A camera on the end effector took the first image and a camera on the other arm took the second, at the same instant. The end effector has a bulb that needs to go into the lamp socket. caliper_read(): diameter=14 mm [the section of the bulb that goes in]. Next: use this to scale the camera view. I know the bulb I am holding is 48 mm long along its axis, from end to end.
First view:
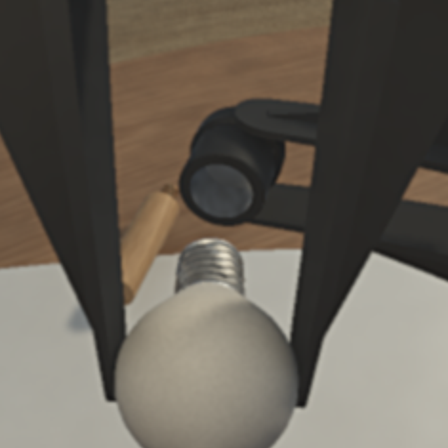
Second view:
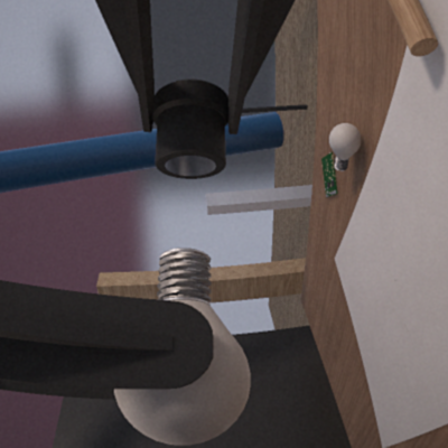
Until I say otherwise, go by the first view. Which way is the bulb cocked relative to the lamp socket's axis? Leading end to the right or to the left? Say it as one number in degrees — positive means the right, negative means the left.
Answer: -12
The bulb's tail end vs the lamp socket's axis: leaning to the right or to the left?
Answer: right
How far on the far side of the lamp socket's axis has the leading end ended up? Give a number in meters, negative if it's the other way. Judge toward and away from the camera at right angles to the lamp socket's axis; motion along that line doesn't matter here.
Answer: -0.0021
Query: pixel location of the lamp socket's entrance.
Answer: (220, 191)
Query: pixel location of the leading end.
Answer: (210, 263)
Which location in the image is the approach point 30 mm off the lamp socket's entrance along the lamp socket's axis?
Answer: (187, 268)
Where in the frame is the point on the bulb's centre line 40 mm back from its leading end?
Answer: (205, 416)
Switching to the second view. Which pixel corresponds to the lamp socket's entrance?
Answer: (190, 166)
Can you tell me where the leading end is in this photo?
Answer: (185, 257)
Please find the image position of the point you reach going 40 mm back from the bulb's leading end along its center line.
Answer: (181, 410)
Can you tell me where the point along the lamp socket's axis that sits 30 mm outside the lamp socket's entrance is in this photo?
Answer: (189, 266)
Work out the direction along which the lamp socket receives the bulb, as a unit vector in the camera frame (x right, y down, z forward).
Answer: [0.01, -0.89, 0.45]
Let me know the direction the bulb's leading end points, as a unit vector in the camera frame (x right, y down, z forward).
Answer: [0.02, -0.78, 0.63]
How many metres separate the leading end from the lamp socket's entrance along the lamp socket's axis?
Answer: 0.0283 m
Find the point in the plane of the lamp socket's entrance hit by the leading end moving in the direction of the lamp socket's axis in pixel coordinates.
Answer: (186, 160)
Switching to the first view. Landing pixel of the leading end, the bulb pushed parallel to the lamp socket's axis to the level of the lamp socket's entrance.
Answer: (239, 191)
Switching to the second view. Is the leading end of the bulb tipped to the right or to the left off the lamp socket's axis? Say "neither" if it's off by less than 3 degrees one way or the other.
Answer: neither
